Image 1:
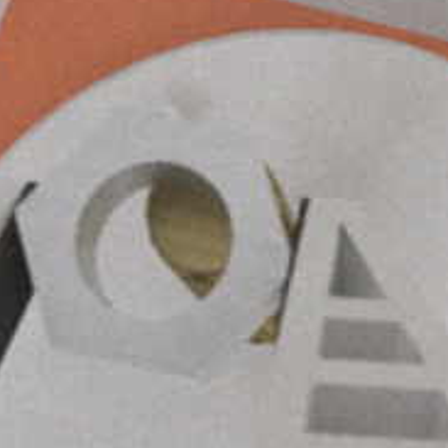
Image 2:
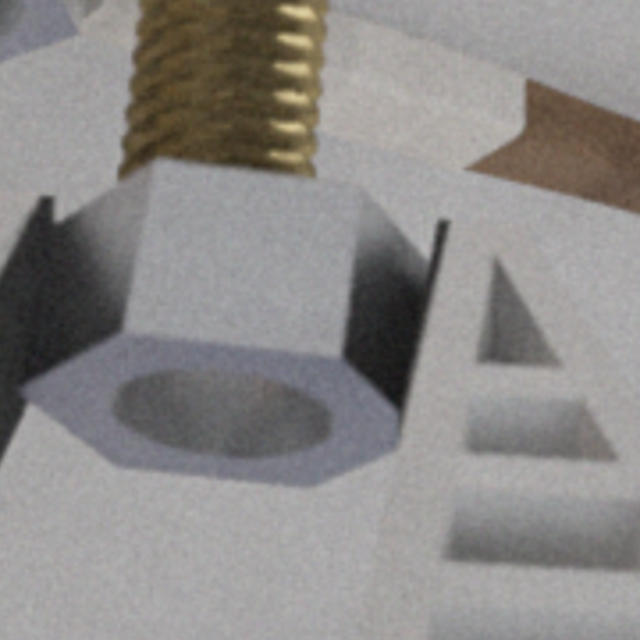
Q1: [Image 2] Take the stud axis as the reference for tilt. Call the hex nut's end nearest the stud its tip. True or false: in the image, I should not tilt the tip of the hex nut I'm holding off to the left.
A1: False
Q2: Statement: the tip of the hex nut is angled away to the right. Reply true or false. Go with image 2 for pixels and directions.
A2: true
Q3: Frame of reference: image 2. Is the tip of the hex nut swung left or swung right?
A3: It's swung right.
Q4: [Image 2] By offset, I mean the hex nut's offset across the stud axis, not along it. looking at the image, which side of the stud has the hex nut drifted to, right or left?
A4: right
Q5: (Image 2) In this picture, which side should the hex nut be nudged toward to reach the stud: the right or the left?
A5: It should be nudged toward the left.
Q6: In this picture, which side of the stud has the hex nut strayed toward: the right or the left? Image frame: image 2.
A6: It has strayed toward the right.
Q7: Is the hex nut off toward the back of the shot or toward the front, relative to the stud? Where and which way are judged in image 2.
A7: Toward the front
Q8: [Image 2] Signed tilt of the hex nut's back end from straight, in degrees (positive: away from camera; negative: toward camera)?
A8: -3°
